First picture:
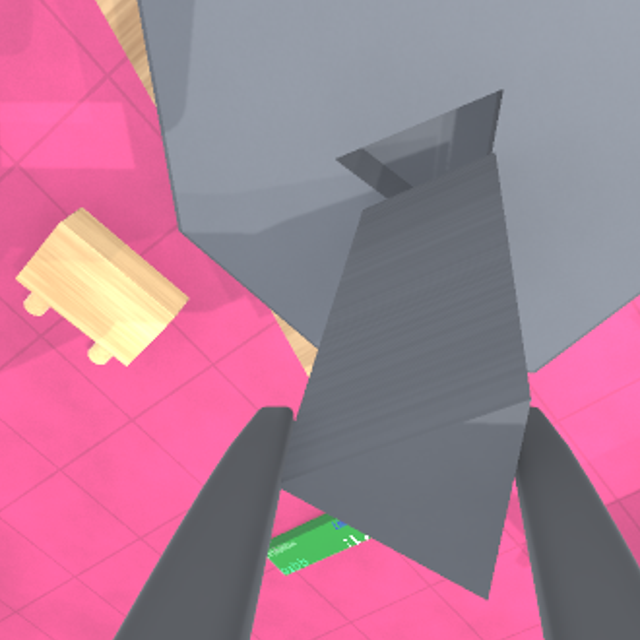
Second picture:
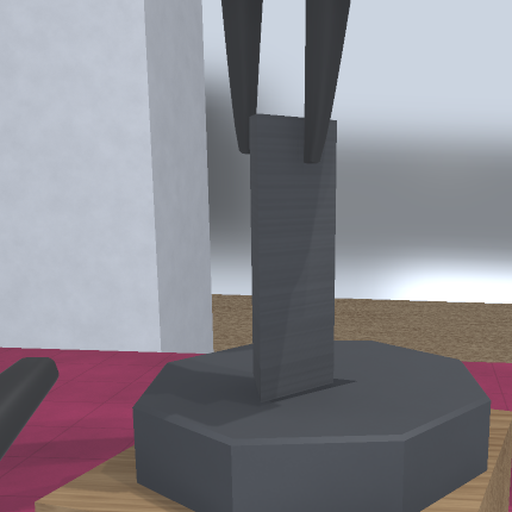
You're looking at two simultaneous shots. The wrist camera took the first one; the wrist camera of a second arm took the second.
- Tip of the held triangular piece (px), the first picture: (444, 218)
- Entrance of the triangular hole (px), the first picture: (436, 173)
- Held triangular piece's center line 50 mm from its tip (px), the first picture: (437, 350)
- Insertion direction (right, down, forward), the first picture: [0.08, -0.52, 0.85]
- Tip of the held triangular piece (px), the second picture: (282, 385)
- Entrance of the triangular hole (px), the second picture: (298, 384)
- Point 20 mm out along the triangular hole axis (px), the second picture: (297, 323)
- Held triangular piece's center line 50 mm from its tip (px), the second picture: (282, 223)
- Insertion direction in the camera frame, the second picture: [-0.03, 0.98, 0.21]
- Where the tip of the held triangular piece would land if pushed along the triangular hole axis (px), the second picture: (283, 391)
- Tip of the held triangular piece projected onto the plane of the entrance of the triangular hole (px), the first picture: (444, 215)
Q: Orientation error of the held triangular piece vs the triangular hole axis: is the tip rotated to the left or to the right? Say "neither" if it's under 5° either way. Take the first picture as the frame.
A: neither
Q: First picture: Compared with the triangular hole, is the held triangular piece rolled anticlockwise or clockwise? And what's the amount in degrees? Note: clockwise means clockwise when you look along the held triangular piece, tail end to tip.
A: Anticlockwise, 2°
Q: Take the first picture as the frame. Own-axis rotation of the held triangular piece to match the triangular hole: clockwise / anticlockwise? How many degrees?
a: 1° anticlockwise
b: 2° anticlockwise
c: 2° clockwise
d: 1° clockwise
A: c
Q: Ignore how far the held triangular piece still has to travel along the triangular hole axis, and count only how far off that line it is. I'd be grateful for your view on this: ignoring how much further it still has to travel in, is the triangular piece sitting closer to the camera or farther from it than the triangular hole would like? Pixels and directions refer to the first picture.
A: farther
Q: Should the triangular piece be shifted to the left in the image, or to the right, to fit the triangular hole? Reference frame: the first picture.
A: It should be shifted to the left.
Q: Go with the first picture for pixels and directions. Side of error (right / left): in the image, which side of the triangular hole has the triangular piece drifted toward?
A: Right
